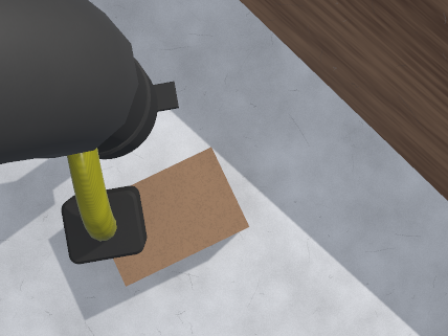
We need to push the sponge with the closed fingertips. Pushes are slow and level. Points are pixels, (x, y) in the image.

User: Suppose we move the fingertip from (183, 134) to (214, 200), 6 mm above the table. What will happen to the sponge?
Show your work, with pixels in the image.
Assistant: In the image, it goes mostly down.
The center of mass is at (170, 215).
The push's line passes right of the center of mass.
Pushing down, right of the center of mass, turns it clockwise.
Answer: It slides, and turns clockwise by about 35° (seen from above).
